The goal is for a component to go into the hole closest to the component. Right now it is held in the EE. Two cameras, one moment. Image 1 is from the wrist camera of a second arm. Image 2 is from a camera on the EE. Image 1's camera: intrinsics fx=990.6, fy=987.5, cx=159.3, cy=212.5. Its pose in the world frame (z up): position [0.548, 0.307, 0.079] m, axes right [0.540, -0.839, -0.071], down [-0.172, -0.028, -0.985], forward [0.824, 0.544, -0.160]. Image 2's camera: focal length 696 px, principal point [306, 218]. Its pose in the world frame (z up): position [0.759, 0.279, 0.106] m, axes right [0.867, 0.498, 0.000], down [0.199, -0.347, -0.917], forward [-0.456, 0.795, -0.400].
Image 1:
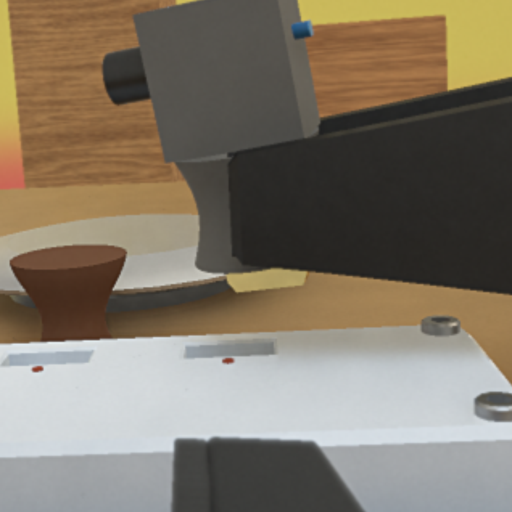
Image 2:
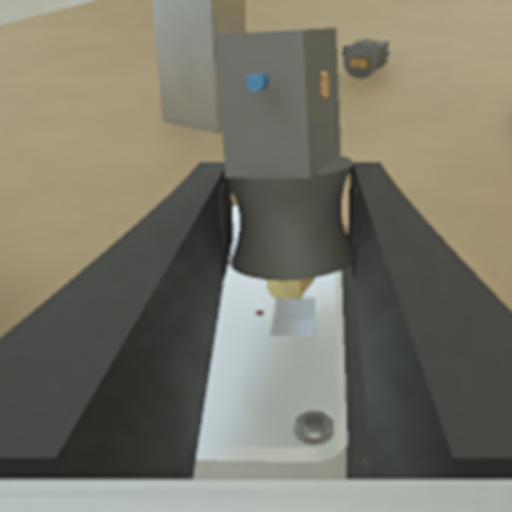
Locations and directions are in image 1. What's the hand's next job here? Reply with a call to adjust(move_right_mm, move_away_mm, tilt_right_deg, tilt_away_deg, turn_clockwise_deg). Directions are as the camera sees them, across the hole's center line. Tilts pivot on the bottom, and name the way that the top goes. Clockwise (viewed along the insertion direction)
adjust(-8.2, -0.3, 8, 3, -14)

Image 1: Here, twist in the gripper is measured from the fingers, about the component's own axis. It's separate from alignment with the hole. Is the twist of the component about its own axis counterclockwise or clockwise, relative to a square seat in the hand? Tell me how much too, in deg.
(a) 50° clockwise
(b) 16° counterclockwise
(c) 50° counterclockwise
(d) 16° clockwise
d
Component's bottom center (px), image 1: [273, 283]
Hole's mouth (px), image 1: [228, 348]
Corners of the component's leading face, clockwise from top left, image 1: [244, 281], [309, 274], [303, 285], [236, 292]
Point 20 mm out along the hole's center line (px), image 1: [221, 235]
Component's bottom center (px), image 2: [294, 287]
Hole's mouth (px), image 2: [295, 314]
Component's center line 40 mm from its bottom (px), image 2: [282, 83]
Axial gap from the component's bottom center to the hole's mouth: 11.1 mm
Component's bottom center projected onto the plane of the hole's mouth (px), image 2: [295, 335]
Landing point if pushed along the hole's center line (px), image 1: [276, 345]
